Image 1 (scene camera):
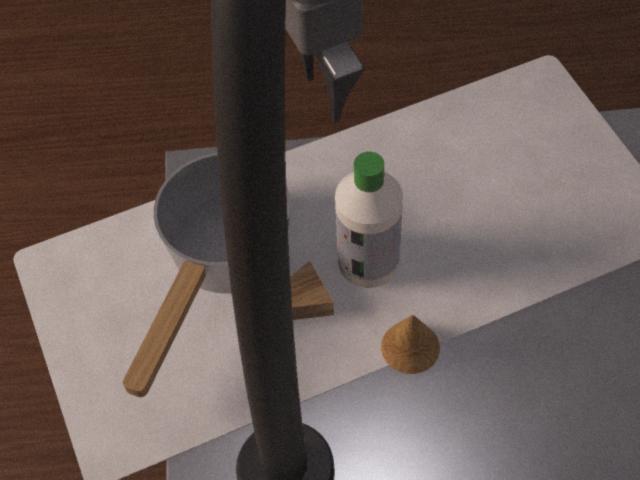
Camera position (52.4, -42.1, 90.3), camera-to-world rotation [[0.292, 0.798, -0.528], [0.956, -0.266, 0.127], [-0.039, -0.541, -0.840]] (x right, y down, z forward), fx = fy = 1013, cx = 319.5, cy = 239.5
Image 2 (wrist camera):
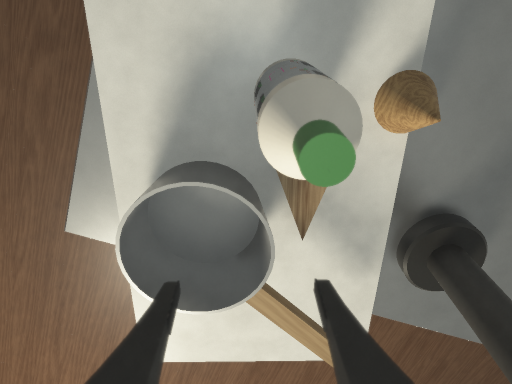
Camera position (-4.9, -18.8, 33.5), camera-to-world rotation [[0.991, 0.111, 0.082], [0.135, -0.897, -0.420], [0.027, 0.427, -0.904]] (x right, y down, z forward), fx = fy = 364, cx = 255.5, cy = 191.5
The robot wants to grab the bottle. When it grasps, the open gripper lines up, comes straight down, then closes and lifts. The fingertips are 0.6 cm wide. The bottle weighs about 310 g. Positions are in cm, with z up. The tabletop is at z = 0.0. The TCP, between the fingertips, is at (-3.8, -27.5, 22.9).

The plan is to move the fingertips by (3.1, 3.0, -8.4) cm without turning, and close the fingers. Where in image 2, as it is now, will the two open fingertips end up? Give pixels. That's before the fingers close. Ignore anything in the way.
(265, 146) and (354, 146)

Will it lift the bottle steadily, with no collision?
Yes
